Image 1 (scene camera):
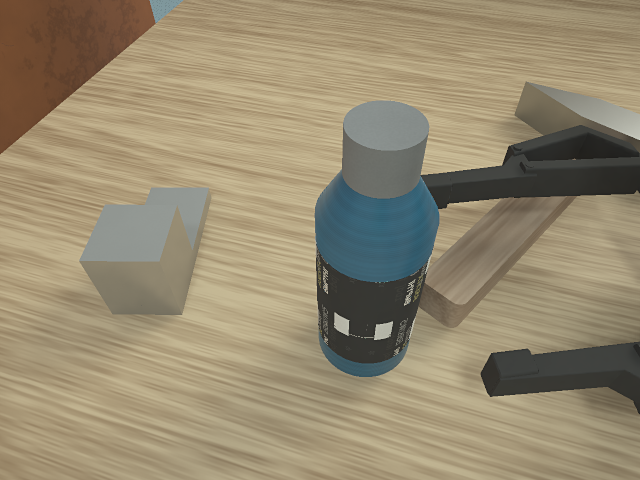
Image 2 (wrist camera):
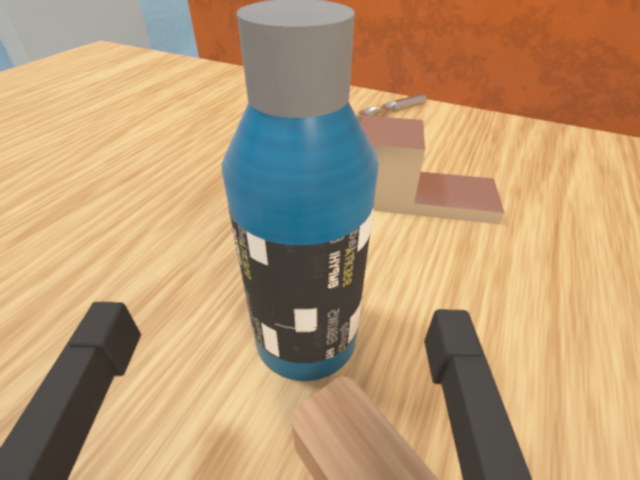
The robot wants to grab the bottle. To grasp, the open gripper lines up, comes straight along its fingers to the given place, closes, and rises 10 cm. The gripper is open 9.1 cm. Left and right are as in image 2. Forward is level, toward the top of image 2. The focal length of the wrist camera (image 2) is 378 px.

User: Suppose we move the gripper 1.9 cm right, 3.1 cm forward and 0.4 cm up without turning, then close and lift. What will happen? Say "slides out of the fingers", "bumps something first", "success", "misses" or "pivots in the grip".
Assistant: success

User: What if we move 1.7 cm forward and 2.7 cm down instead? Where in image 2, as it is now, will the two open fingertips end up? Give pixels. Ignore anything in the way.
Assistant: [172, 323] and [405, 329]

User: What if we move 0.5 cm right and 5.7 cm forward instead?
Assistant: [195, 206] and [411, 211]

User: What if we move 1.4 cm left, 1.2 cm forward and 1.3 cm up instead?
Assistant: [90, 262] and [383, 268]

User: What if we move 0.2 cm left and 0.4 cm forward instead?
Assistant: [131, 309] and [418, 315]

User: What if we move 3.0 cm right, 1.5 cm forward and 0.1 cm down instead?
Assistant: [239, 286] and [507, 292]

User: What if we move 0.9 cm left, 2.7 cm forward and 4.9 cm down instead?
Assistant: [170, 334] and [373, 338]

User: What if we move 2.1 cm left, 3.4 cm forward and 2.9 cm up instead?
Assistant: [78, 177] and [359, 182]
